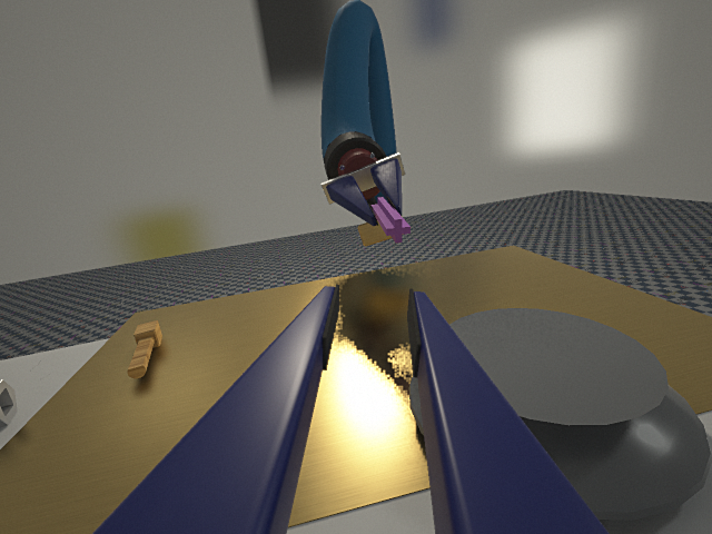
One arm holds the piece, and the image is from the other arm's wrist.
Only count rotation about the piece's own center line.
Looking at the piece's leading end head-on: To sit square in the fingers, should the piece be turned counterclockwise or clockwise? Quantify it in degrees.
counterclockwise, 16 degrees
